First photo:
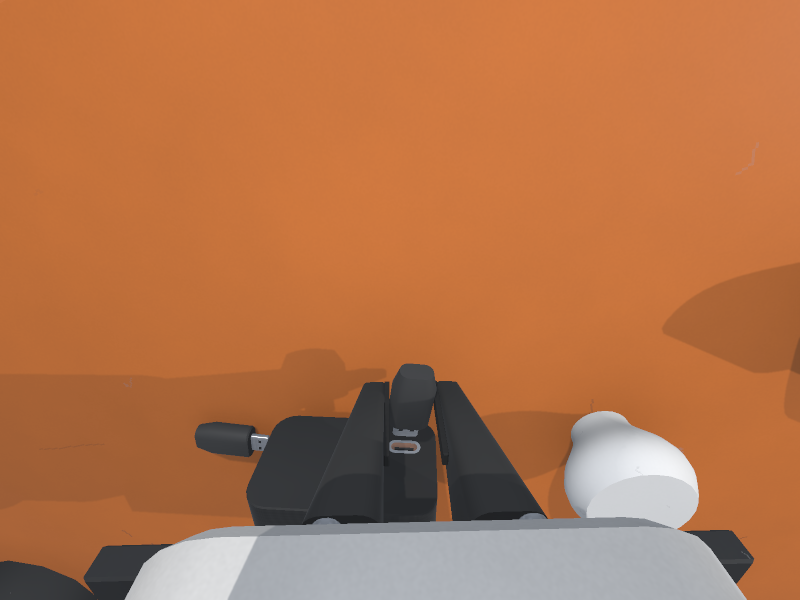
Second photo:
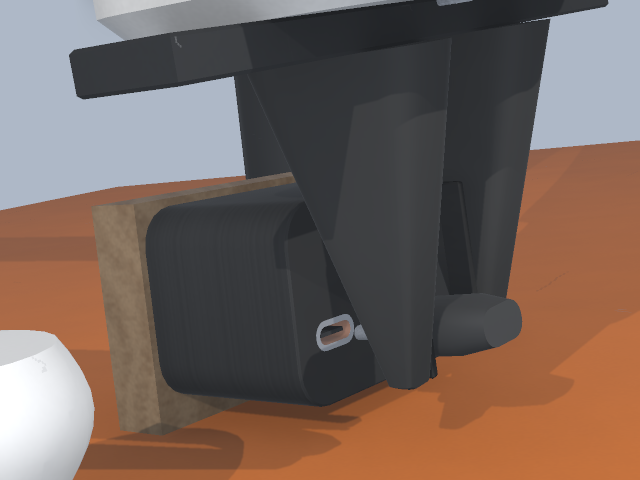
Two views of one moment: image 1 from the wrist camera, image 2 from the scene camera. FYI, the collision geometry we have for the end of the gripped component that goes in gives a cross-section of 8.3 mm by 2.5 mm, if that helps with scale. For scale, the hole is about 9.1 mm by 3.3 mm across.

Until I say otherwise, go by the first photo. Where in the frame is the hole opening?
[404, 446]
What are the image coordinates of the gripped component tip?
[404, 433]
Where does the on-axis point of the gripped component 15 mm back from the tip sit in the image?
[410, 402]
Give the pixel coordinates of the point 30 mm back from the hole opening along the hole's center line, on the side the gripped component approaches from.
[405, 378]
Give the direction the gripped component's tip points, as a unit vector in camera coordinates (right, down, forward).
[-0.12, 0.83, 0.54]
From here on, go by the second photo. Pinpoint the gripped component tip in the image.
[369, 327]
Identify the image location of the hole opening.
[335, 332]
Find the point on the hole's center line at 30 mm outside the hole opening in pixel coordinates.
[483, 338]
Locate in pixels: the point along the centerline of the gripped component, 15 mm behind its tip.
[436, 325]
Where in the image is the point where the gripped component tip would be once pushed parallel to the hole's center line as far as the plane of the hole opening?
[333, 326]
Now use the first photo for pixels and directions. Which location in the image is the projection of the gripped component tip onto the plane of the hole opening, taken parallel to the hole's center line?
[404, 449]
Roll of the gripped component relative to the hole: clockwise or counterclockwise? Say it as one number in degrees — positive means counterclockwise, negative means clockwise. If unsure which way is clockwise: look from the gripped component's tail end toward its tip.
5
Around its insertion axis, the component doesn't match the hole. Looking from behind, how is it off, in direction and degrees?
Counter-clockwise by 5°
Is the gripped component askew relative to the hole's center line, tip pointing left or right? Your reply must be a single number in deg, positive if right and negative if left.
-7
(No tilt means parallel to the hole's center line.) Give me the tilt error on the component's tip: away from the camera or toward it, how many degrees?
Away from the camera, 5°
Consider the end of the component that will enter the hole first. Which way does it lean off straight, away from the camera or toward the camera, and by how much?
Away from the camera, 5°
